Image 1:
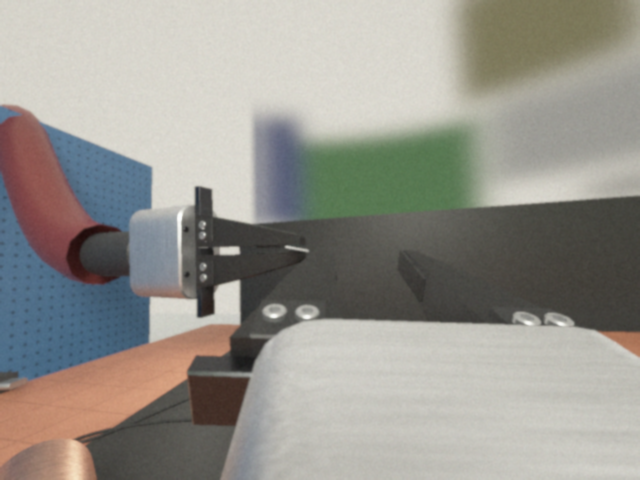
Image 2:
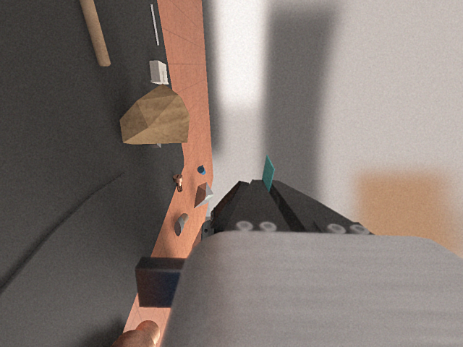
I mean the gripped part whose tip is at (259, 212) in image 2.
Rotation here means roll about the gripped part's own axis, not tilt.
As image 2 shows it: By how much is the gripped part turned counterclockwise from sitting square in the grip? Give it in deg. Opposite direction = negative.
12
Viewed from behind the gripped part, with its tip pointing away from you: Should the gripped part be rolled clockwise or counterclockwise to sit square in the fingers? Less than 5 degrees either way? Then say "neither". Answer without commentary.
clockwise
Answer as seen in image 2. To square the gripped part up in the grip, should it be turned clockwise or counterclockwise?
clockwise
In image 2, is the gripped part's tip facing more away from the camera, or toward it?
away
